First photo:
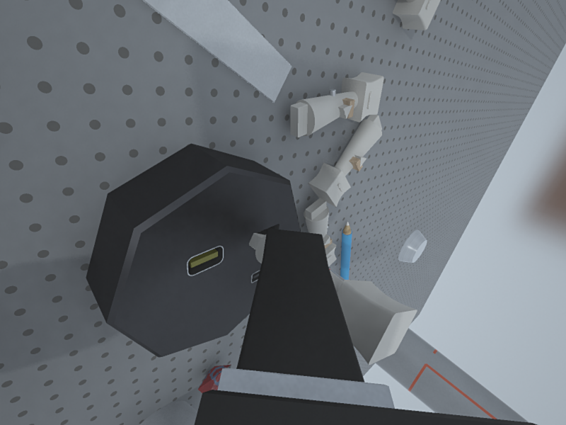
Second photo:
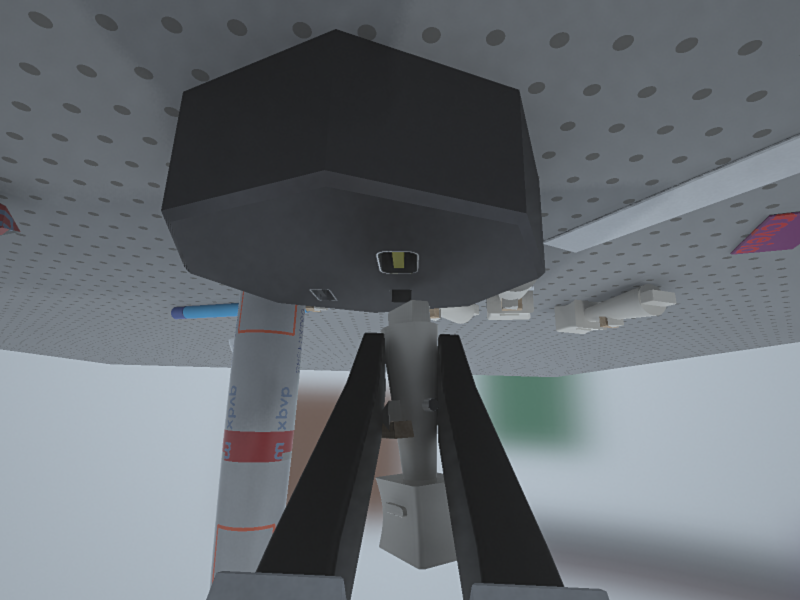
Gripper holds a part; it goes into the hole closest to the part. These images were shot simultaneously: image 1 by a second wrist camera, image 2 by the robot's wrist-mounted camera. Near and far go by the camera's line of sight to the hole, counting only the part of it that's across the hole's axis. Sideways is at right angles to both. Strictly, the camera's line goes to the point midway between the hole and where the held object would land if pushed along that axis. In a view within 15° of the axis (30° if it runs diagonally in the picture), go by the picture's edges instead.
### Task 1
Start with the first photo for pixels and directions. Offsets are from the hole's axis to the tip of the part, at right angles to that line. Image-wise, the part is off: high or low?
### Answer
Low
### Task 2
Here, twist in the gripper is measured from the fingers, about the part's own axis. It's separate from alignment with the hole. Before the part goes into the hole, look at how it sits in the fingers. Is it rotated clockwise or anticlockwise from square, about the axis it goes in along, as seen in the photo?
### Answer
It's rotated clockwise from square.
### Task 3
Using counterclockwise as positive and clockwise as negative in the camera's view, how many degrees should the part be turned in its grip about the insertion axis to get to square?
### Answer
+30°
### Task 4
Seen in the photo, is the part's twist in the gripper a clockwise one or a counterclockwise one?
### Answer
It's a clockwise twist.
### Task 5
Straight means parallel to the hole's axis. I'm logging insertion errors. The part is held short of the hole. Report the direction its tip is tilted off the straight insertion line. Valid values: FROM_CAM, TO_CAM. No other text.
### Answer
FROM_CAM
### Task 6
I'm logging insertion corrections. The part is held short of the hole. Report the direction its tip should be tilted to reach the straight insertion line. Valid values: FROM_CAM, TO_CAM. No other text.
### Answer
TO_CAM
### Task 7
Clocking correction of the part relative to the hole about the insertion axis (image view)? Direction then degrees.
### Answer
CCW 30 deg
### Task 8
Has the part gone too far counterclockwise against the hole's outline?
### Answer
No
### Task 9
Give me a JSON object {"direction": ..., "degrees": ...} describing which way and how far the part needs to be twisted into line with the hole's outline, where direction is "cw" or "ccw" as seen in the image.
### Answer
{"direction": "ccw", "degrees": 30}
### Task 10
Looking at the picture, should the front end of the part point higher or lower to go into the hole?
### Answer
higher
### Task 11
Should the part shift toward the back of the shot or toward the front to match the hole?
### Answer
Toward the back
